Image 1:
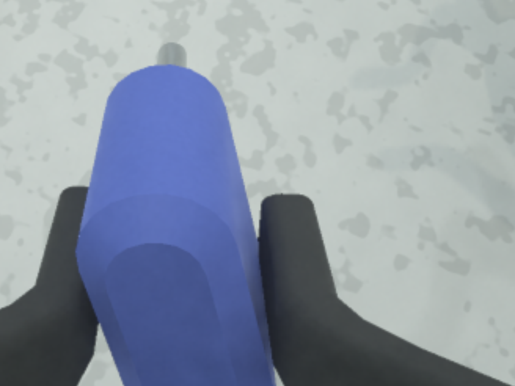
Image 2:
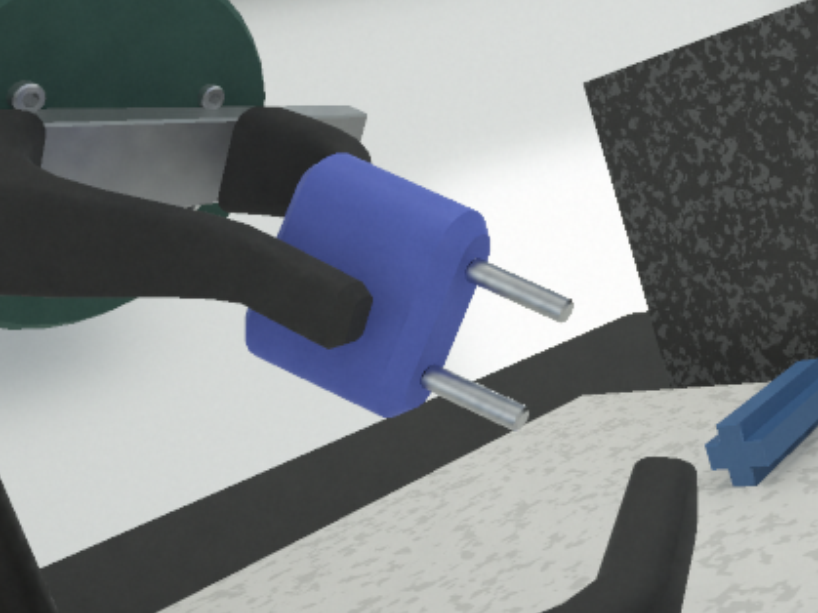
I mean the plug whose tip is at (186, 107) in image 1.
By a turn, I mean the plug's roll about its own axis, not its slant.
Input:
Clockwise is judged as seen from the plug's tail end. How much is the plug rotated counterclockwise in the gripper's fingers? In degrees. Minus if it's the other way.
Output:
15
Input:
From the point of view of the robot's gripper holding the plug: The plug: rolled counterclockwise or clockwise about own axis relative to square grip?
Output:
counterclockwise
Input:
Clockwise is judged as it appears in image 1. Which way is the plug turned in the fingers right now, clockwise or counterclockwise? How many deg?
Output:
15 degrees counterclockwise
